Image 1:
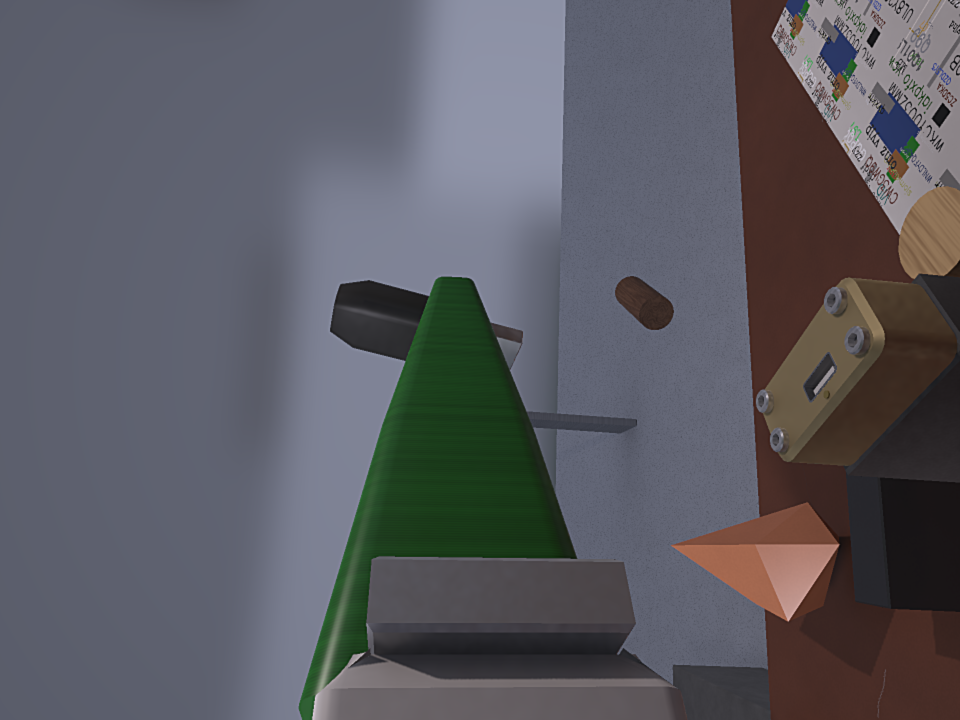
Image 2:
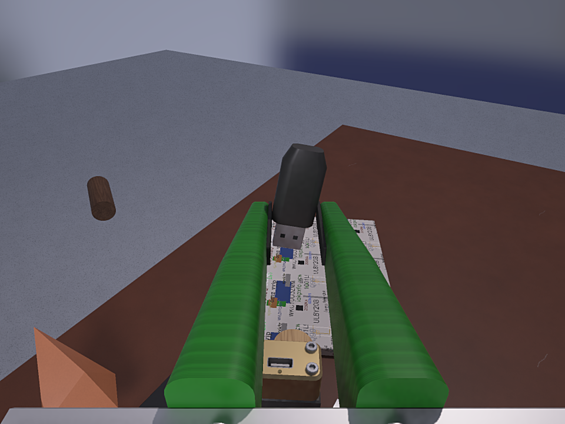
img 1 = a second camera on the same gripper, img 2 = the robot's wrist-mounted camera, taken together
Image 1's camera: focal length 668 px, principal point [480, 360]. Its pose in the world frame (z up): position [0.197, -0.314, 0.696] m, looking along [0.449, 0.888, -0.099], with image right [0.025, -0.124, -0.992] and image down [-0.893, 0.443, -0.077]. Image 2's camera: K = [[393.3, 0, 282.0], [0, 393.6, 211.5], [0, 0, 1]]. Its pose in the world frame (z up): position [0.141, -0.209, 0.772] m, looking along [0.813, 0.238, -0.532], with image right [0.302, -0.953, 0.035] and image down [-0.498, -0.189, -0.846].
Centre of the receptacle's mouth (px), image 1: [819, 377]
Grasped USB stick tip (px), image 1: [515, 354]
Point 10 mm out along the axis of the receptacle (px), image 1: [781, 374]
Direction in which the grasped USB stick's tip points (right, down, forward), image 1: [0.96, 0.24, 0.14]
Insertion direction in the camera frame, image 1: [0.99, 0.08, 0.10]
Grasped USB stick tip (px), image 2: [286, 245]
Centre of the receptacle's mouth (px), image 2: [280, 362]
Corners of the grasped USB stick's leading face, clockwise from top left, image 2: [272, 240], [299, 244], [300, 250], [272, 246]
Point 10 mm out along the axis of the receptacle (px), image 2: [280, 350]
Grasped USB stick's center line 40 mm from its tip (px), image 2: [306, 156]
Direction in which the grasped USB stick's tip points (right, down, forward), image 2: [-0.18, 0.88, 0.44]
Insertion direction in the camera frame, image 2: [-0.03, 0.85, 0.53]
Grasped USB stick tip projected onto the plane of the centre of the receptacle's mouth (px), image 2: [280, 363]
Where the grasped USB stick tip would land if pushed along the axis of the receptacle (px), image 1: [820, 378]
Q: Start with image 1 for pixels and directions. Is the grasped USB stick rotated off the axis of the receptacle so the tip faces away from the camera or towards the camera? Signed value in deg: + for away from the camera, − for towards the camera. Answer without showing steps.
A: 2
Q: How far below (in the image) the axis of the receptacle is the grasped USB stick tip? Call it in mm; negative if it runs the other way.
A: 0.2
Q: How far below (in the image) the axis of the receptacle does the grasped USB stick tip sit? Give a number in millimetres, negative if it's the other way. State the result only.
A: 0.2
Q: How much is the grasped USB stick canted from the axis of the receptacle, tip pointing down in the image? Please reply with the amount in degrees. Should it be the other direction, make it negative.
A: 10
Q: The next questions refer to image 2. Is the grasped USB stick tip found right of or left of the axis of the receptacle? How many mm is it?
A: Right, 0.1 mm
